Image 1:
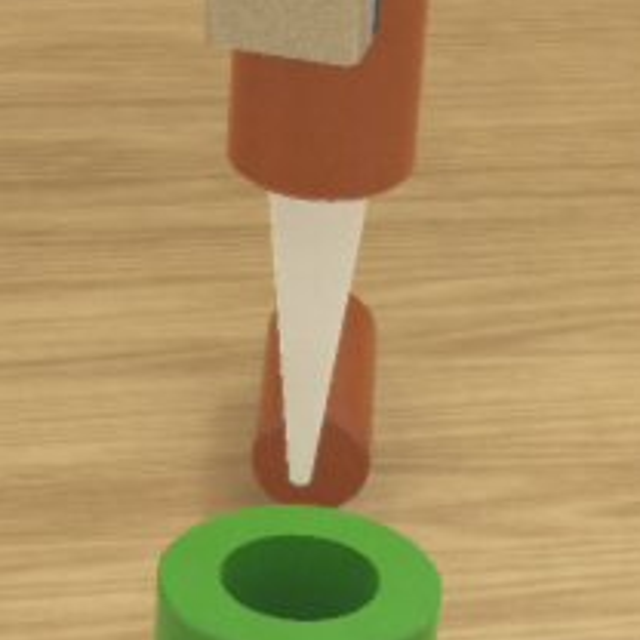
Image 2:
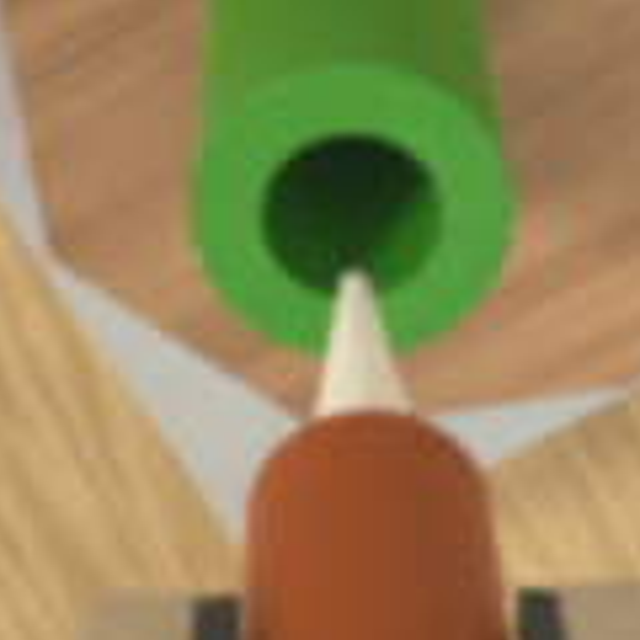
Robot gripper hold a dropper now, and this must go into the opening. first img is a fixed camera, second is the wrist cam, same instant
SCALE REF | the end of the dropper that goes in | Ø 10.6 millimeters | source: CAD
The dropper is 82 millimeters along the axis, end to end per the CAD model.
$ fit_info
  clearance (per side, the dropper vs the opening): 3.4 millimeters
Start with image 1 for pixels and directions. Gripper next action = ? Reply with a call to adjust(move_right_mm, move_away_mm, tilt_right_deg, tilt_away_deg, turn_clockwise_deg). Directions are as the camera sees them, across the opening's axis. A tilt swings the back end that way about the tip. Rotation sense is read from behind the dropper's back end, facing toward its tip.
adjust(0.8, -0.1, 0, 0, 0)
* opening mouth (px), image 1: (299, 577)
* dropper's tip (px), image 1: (299, 479)
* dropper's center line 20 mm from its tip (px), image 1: (310, 312)
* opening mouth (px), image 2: (351, 216)
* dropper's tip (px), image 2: (354, 284)
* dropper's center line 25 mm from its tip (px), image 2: (363, 430)
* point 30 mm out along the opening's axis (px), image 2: (358, 377)
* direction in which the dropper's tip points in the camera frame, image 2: [-0.02, -0.28, 0.96]
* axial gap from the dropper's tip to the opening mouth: 12 mm
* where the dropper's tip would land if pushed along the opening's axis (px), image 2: (352, 223)
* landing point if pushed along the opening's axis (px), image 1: (292, 575)
